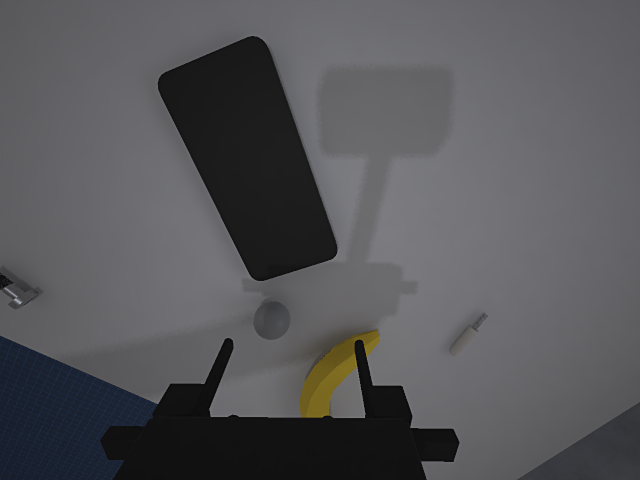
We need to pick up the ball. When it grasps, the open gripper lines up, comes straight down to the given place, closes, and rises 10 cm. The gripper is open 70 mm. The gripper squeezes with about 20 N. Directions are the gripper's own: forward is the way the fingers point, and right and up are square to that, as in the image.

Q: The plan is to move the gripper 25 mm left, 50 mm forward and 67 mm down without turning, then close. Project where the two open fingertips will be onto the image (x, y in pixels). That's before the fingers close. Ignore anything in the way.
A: (228, 364) and (311, 365)

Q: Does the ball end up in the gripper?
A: No
